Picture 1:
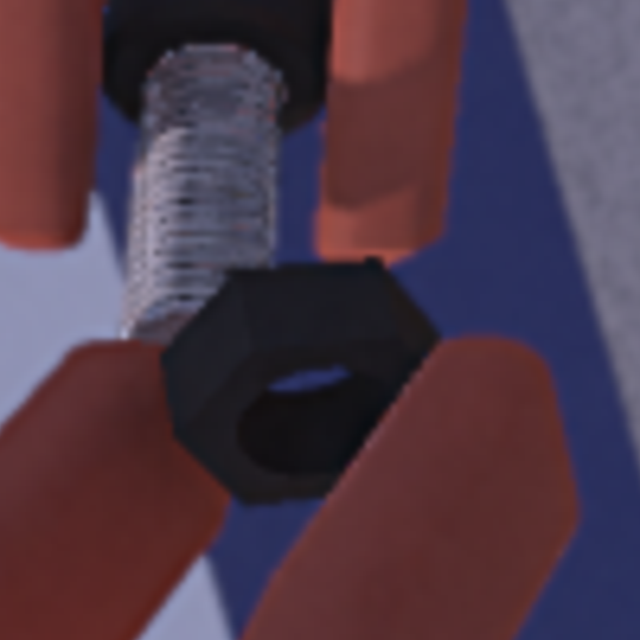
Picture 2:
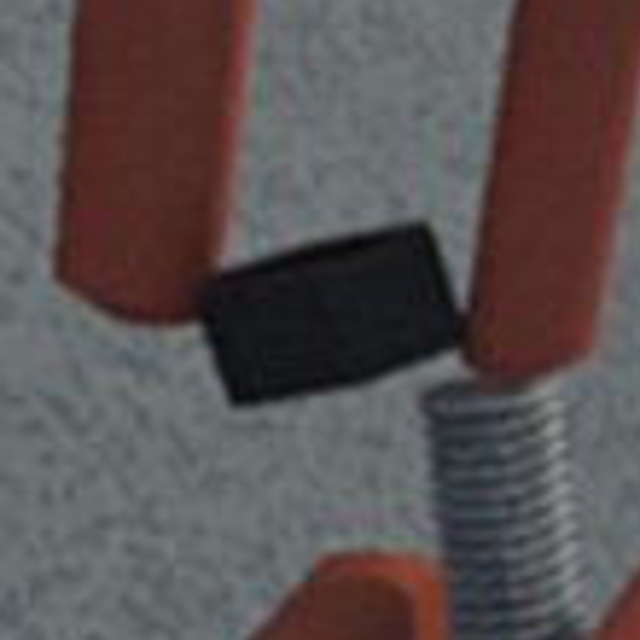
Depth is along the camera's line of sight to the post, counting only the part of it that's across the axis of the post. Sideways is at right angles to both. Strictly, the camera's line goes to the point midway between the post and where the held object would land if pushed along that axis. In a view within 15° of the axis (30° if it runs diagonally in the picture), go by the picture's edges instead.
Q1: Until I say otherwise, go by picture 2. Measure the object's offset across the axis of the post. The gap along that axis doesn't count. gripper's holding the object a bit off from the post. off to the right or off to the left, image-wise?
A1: to the left

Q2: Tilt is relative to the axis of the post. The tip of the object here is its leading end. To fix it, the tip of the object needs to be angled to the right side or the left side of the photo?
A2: It needs to be angled to the left side.

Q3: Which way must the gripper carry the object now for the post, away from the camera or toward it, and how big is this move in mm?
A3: Away from the camera, 0.8 mm.

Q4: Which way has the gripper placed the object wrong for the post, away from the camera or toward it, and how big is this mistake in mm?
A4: Toward the camera, 0.8 mm.
